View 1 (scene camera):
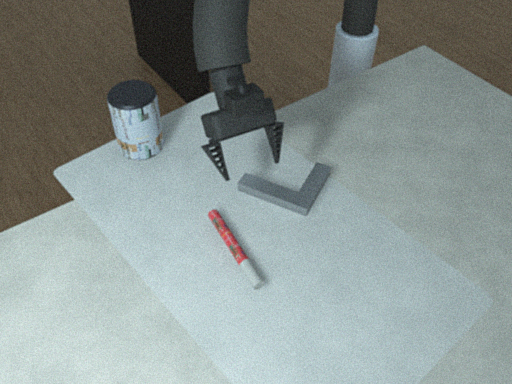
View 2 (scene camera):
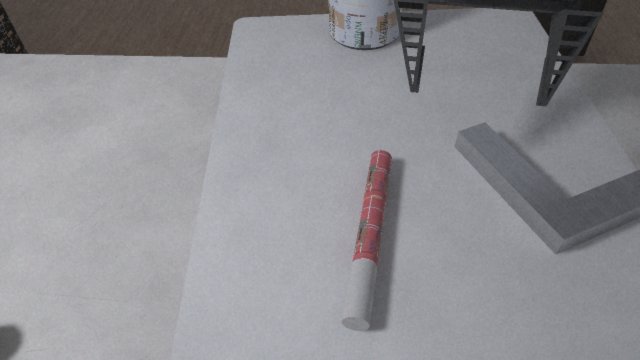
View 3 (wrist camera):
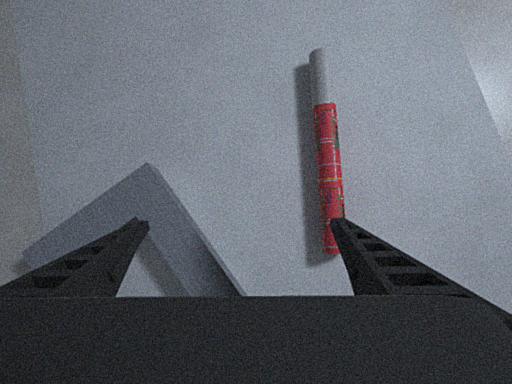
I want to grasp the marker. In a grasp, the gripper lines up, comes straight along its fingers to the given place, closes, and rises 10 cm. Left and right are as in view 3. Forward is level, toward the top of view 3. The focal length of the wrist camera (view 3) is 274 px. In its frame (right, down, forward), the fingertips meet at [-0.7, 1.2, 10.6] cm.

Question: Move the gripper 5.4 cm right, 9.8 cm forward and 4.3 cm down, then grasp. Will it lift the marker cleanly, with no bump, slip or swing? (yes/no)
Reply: no

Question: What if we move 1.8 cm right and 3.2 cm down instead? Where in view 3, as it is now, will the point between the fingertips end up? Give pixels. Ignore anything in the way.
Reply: [281, 224]

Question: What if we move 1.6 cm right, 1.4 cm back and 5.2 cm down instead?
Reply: [275, 250]

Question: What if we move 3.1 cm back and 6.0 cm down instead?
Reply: [247, 278]

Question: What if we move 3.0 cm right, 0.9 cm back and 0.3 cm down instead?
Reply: [317, 245]

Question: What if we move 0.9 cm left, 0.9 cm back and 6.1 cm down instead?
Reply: [232, 240]

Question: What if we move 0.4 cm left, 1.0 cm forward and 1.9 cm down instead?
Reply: [233, 202]

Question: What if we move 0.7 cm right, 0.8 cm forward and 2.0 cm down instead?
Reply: [258, 207]

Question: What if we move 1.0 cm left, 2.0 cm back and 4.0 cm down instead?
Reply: [226, 263]
